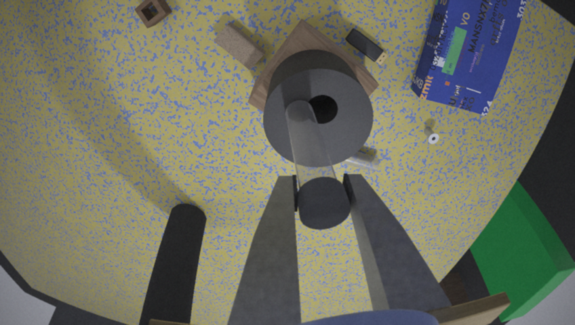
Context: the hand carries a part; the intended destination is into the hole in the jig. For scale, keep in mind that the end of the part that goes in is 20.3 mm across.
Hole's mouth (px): (321, 109)
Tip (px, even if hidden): (299, 112)
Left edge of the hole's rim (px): (305, 111)
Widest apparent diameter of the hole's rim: 32 px
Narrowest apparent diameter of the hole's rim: 29 px
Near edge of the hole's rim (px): (320, 94)
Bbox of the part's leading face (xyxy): [286, 101, 311, 122]
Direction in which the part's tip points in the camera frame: [-0.09, -0.61, 0.78]
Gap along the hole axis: 1.2 mm
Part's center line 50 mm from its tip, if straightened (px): (300, 148)
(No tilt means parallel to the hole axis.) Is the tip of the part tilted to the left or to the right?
The tip is tilted to the left.
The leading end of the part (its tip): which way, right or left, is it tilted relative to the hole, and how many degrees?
Left, 6°
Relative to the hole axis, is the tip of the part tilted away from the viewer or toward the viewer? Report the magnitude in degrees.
Toward, 4 degrees
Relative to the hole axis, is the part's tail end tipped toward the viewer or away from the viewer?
Away
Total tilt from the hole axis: 7 degrees
